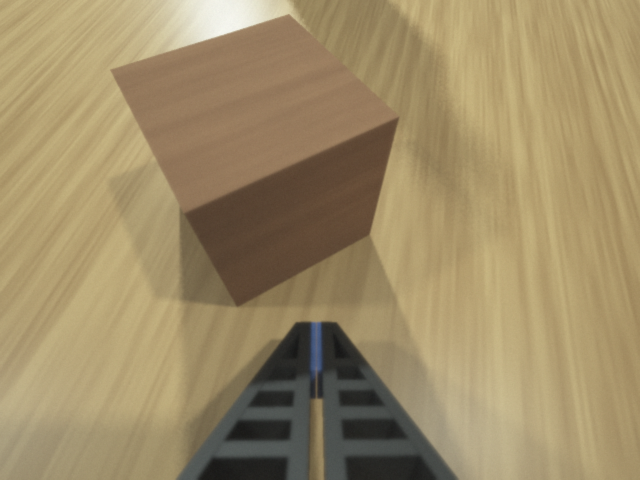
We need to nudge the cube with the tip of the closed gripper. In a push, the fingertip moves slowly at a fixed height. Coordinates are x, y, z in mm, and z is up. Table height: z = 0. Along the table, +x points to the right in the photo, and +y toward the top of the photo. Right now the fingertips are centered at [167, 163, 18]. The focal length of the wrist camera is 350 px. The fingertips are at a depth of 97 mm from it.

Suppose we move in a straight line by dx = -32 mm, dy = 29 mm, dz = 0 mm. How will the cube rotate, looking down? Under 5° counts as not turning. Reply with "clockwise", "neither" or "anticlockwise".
clockwise
